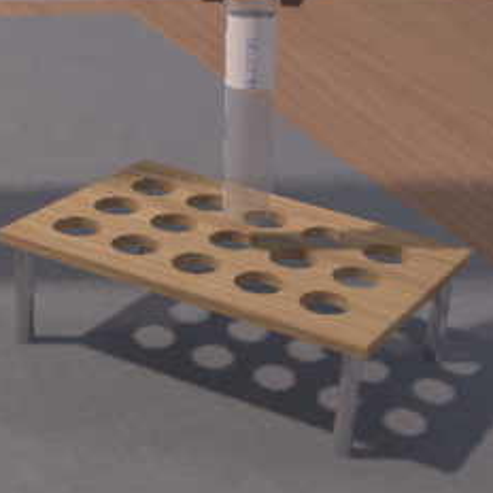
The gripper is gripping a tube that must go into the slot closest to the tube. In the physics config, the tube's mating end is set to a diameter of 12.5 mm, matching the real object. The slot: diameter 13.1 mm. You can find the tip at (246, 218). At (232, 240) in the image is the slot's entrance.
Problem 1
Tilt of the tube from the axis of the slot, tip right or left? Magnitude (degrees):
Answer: Right, 3°
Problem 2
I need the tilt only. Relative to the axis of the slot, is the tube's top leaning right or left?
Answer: Left
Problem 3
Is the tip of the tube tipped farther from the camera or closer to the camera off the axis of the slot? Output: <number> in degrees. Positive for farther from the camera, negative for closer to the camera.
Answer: -4
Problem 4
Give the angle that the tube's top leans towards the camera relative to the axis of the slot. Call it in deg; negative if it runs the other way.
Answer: -4
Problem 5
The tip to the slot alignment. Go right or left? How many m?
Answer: Left, 0.0032 m
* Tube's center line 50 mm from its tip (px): (251, 34)
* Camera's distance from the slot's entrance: 37.3 cm
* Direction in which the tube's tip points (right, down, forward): [-0.04, 0.96, 0.29]
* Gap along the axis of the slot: 0.0067 m
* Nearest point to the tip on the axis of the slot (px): (234, 217)
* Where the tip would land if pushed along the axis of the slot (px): (244, 241)
